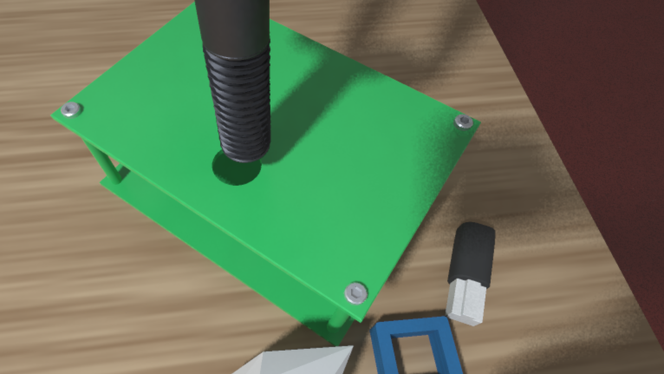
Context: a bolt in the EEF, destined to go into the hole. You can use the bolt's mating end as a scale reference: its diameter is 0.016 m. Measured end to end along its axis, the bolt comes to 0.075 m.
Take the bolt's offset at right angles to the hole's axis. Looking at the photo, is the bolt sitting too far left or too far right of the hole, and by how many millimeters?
Too far right, 3.6 mm
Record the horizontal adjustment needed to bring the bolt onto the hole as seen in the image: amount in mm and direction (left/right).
3.6 mm left
